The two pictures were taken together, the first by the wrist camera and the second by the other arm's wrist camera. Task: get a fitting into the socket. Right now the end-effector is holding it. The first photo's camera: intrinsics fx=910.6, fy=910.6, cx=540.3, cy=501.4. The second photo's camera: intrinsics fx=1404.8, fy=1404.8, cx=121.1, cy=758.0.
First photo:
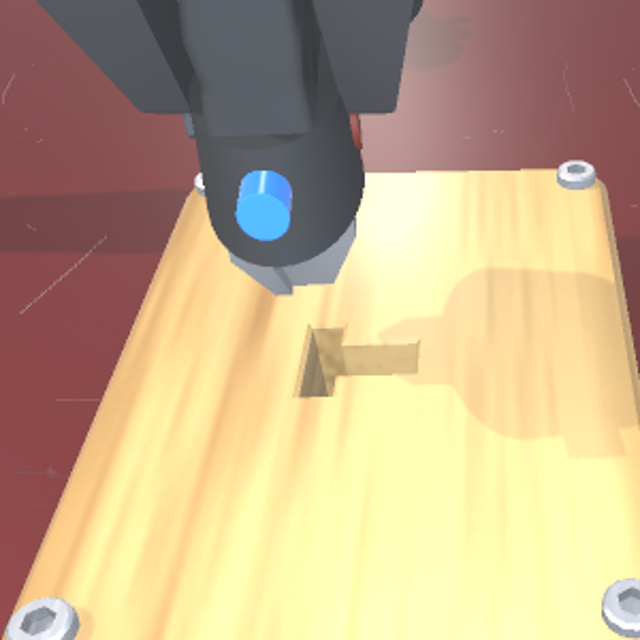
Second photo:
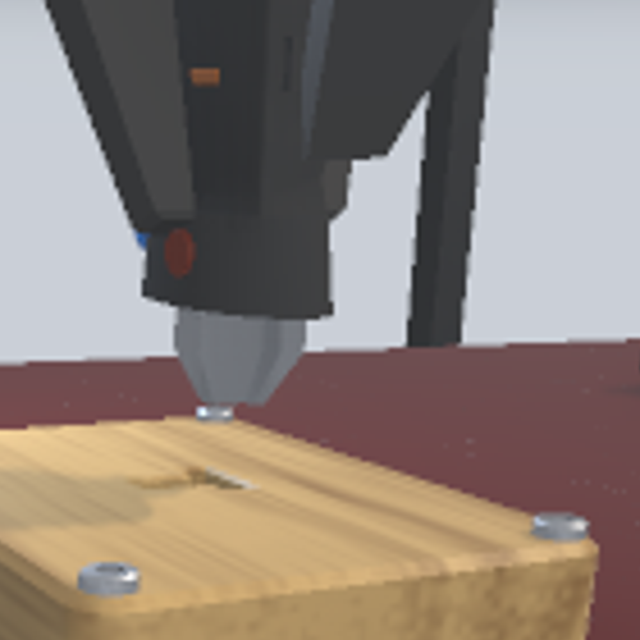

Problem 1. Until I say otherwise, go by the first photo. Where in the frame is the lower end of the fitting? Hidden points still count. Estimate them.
(306, 278)

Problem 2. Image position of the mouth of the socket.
(359, 356)

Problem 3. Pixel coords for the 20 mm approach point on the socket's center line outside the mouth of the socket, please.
(336, 232)

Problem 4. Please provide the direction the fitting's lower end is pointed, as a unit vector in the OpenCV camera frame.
[-0.02, 0.69, 0.73]

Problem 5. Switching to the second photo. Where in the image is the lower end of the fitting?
(229, 401)

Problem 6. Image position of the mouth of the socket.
(184, 480)

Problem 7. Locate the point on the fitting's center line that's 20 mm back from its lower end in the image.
(234, 257)

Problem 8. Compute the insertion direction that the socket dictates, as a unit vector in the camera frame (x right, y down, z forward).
[-0.01, 0.92, 0.39]

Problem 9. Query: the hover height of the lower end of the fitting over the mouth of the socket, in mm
11.6

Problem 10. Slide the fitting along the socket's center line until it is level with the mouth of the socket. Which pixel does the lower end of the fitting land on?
(225, 480)

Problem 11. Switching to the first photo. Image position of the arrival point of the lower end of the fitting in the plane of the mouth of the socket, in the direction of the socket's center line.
(321, 346)

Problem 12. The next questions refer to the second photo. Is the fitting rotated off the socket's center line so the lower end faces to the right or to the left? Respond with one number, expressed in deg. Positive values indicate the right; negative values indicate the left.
0

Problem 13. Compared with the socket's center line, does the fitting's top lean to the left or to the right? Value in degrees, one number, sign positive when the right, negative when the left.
0

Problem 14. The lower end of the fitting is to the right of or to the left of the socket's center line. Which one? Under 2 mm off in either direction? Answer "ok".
right

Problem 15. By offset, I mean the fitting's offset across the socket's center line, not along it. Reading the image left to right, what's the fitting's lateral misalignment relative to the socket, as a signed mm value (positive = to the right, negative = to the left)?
+6.2 mm

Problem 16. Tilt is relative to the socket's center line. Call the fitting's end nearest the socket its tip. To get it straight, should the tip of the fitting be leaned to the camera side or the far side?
Lean it 2° to the camera side.

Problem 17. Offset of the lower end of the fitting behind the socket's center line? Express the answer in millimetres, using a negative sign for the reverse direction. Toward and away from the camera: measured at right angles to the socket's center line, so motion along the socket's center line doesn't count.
0.5

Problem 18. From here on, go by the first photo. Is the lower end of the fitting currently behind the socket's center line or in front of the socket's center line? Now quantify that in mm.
3.8 mm behind

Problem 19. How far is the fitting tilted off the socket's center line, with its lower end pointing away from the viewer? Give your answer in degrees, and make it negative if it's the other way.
-1
